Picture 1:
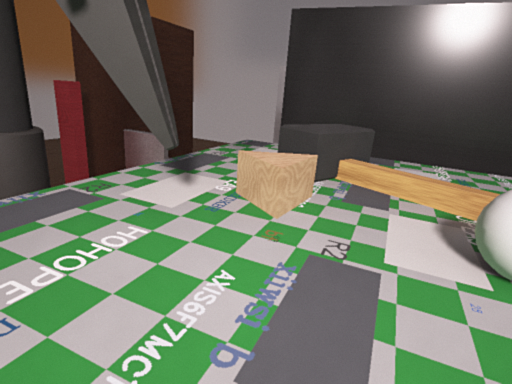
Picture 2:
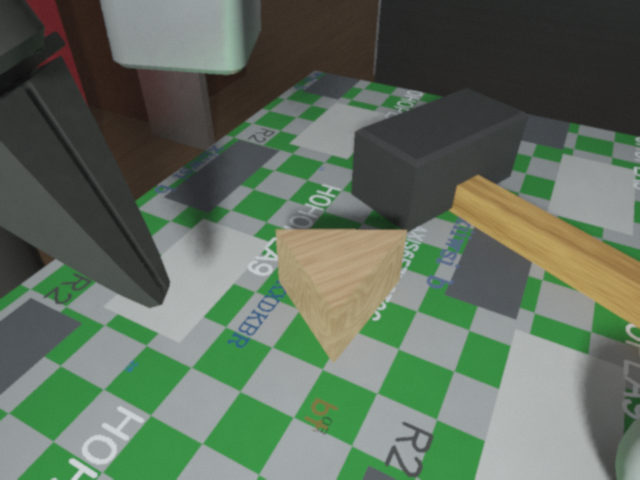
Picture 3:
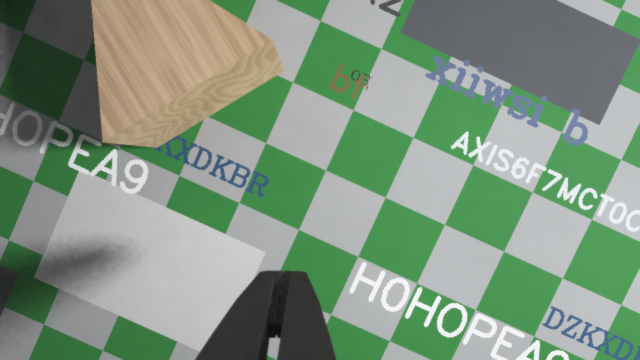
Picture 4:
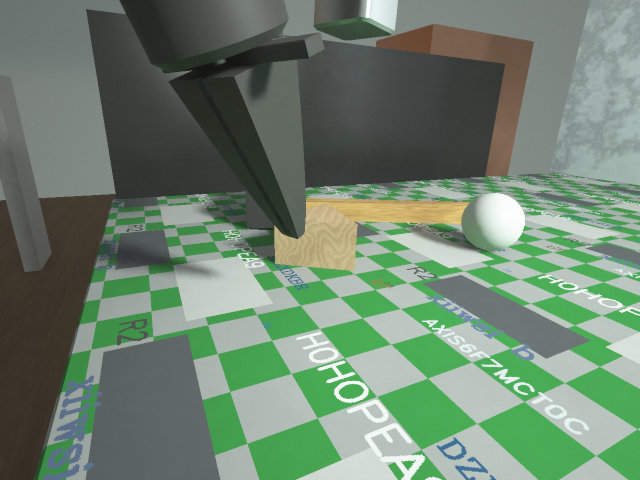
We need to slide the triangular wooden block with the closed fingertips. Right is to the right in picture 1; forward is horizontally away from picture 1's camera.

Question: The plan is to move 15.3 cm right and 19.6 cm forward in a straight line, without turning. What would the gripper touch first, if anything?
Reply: The mallet
